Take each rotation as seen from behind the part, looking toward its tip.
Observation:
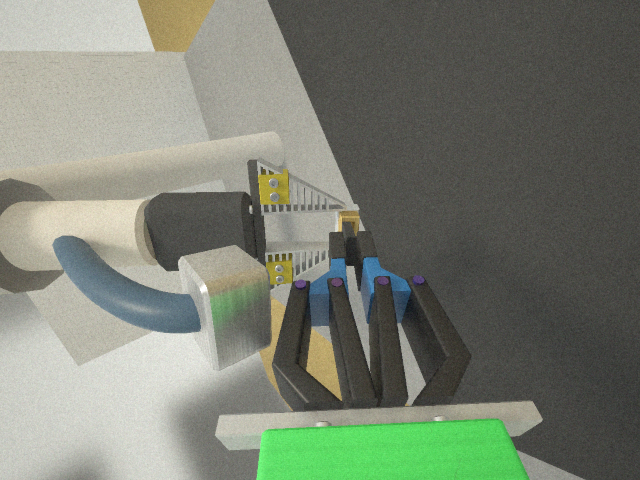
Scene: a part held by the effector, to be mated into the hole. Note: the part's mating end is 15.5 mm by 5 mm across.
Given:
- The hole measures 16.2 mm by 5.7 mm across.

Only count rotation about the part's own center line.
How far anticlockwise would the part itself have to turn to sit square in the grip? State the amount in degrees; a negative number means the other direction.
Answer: +3

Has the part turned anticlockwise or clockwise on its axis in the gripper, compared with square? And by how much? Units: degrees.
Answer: Clockwise, 3°
